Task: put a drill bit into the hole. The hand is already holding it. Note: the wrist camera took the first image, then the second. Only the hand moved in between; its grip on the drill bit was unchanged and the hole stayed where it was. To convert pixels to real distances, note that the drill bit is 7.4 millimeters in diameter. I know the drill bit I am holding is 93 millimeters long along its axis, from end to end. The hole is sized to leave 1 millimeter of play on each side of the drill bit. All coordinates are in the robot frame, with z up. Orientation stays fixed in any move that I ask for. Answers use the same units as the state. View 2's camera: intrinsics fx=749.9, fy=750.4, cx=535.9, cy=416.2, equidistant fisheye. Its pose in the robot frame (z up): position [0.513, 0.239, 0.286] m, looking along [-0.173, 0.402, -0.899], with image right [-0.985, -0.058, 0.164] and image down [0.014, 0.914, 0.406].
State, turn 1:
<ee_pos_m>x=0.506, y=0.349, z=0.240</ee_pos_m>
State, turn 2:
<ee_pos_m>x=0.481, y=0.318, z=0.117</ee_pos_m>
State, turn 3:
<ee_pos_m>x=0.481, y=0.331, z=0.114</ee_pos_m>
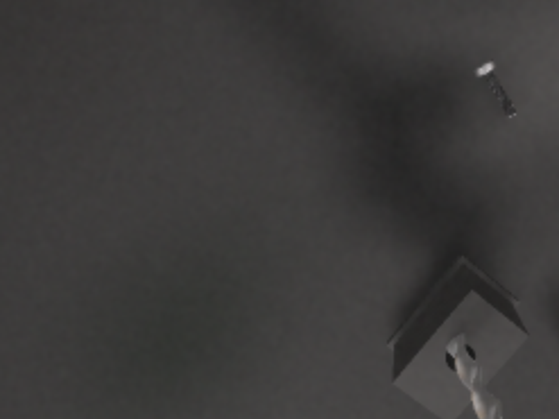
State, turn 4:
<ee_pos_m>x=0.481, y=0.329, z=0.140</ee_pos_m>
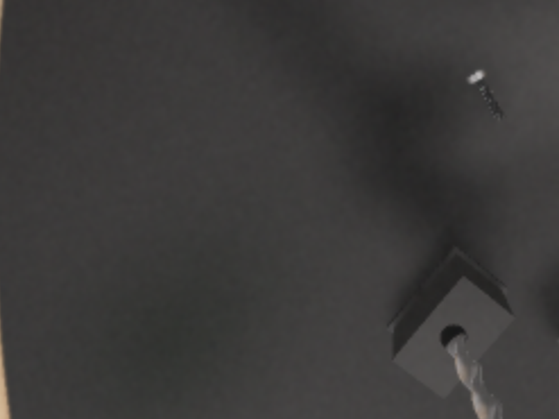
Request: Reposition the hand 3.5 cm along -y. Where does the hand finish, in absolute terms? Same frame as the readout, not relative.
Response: x=0.481, y=0.294, z=0.140
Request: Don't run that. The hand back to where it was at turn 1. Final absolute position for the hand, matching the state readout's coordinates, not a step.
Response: x=0.506, y=0.349, z=0.240
